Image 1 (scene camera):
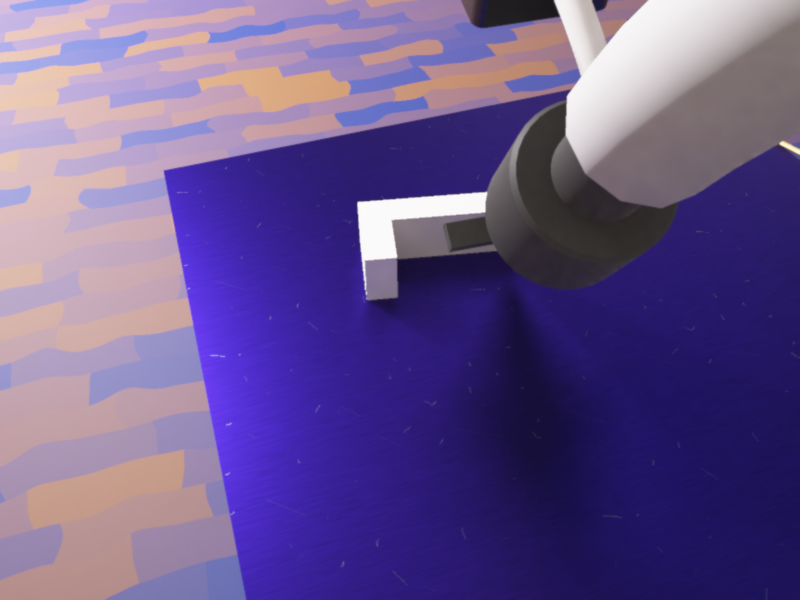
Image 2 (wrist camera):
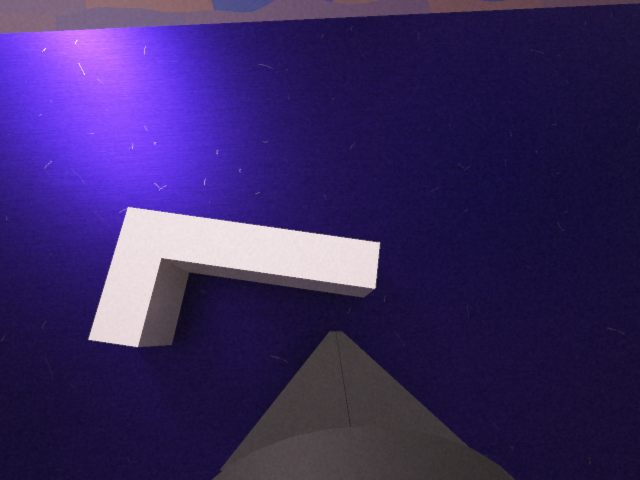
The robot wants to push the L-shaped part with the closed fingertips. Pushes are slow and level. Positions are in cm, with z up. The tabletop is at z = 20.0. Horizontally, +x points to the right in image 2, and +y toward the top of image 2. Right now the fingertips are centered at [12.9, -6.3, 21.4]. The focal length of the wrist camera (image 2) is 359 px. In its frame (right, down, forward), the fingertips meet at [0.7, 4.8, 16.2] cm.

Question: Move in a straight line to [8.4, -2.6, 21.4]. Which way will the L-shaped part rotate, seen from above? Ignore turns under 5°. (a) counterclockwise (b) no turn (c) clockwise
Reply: a
